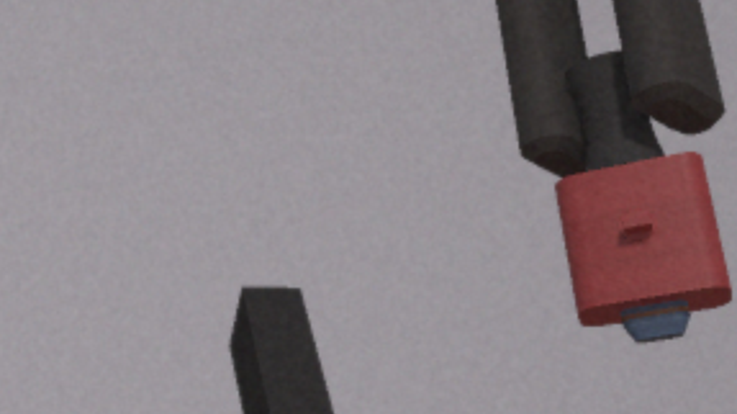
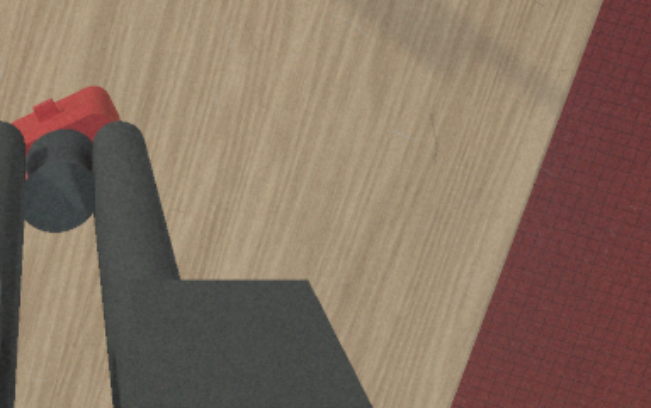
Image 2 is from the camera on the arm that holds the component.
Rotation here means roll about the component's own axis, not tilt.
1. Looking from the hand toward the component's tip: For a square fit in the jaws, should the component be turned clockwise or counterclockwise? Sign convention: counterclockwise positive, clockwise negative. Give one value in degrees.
-25.8
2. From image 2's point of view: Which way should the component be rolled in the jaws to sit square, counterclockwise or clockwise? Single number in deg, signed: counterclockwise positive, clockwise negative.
-25.8
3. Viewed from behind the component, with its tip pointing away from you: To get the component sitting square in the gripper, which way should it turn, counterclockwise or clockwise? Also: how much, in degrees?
clockwise, 25.8 degrees
